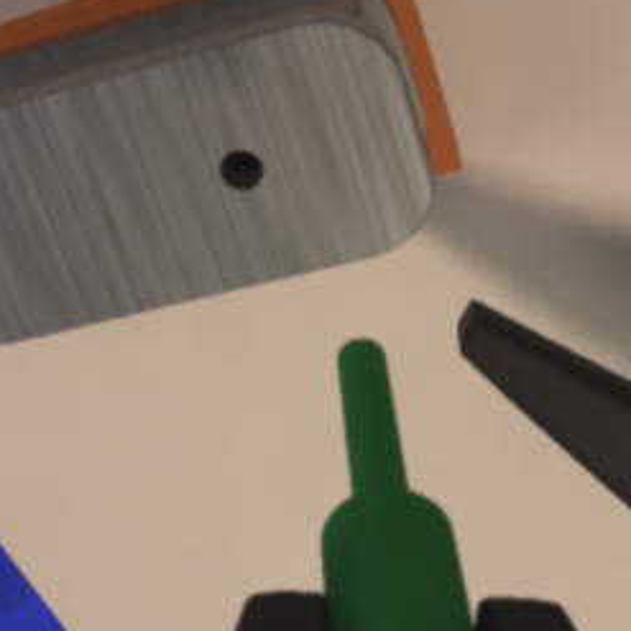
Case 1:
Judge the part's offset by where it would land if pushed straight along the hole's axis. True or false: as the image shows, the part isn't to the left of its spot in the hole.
True
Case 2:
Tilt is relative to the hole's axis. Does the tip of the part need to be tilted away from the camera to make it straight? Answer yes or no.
no
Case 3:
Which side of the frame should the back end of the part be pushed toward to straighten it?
Left
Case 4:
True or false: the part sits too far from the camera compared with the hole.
True
